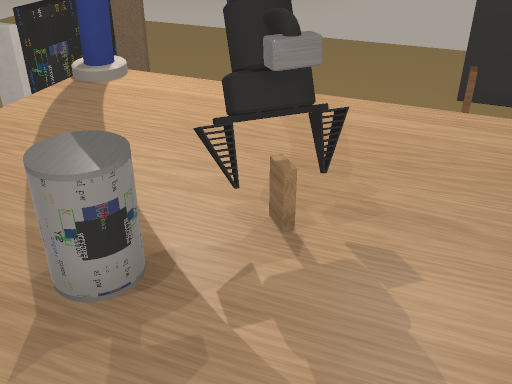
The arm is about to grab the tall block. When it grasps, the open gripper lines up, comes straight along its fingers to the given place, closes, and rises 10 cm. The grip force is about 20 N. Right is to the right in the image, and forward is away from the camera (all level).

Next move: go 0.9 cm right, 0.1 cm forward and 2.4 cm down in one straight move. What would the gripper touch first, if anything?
Nothing
